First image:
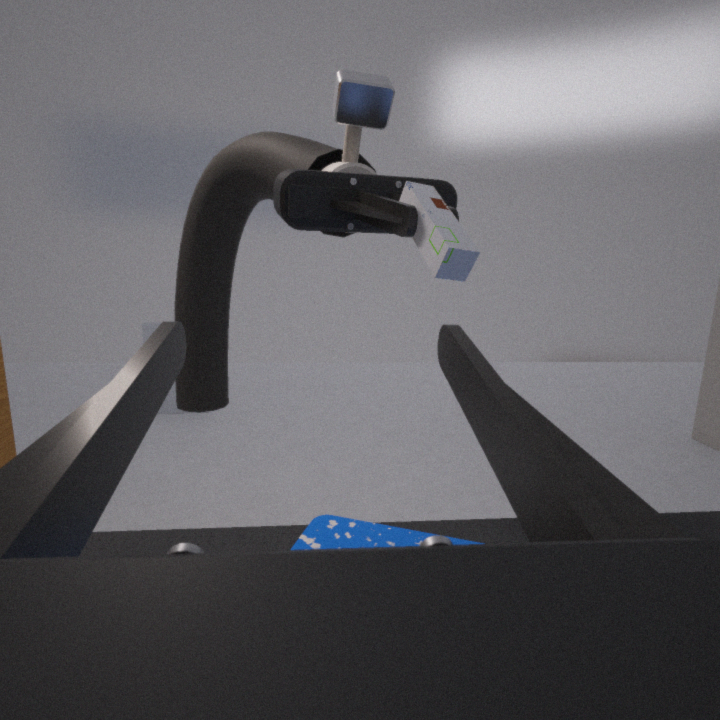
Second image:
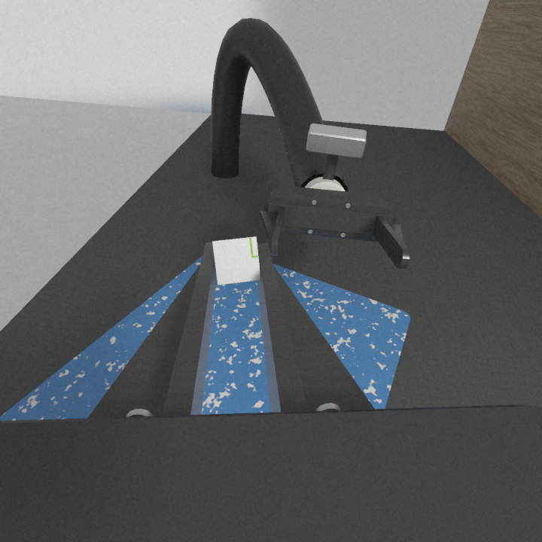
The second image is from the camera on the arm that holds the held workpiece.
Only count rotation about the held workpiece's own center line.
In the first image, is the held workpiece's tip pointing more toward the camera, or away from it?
Toward
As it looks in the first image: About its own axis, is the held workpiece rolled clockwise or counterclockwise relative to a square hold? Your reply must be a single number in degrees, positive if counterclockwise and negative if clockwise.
-7
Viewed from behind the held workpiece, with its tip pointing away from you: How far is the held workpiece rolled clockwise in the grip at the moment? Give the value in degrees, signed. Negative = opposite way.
-7
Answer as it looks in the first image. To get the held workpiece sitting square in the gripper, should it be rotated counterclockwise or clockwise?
Counterclockwise
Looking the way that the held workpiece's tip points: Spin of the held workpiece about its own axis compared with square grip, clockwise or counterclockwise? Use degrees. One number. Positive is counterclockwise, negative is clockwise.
7
